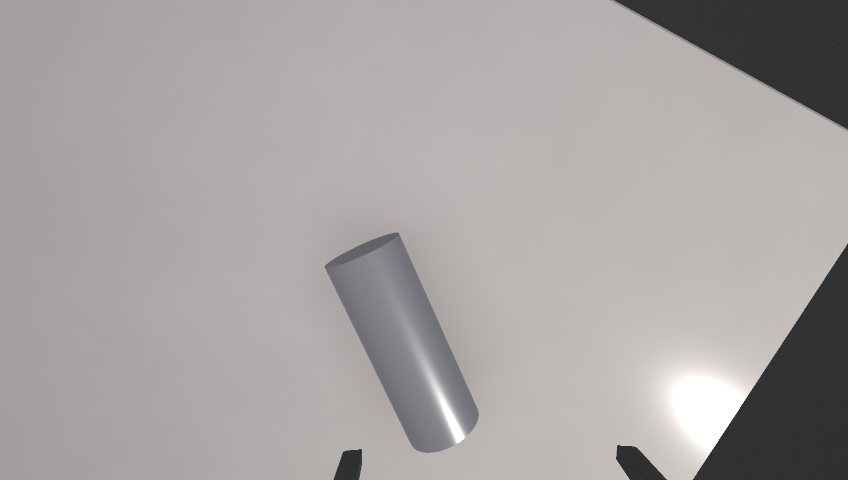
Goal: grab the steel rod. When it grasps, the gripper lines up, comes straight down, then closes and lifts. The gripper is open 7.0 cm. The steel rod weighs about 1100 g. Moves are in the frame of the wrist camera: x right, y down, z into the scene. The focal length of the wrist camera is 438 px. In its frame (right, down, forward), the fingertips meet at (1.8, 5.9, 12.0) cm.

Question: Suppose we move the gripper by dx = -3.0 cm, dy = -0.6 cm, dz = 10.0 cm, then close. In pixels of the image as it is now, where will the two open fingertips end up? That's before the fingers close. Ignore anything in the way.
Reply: (331, 346) and (470, 344)

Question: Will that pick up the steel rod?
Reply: No.

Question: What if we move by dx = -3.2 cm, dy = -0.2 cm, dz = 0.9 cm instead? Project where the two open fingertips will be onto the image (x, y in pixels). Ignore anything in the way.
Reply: (259, 432) and (496, 428)

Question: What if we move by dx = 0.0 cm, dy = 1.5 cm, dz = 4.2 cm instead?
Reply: (378, 439) and (566, 436)

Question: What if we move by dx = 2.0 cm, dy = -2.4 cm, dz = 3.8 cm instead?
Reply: (431, 337) and (624, 335)

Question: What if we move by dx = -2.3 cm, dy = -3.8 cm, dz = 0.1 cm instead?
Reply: (277, 314) and (530, 312)
